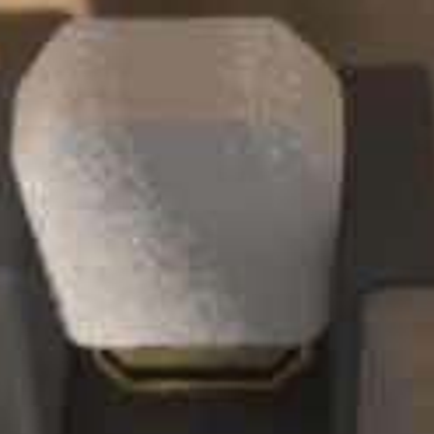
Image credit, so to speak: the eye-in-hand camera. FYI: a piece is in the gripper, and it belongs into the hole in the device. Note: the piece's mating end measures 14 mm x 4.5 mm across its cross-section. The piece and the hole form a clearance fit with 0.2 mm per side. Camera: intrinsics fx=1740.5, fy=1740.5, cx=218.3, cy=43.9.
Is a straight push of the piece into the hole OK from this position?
Yes. It's lined up and straight, so guide it straight in.
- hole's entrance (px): x=201, y=348
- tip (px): x=200, y=336
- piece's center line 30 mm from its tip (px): x=180, y=146
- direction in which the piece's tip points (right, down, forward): [0.03, 0.50, 0.86]
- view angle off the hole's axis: 20°
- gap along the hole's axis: 2.3 mm
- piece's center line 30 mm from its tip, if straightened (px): x=180, y=146
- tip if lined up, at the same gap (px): x=200, y=337
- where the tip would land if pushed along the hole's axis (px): x=201, y=347
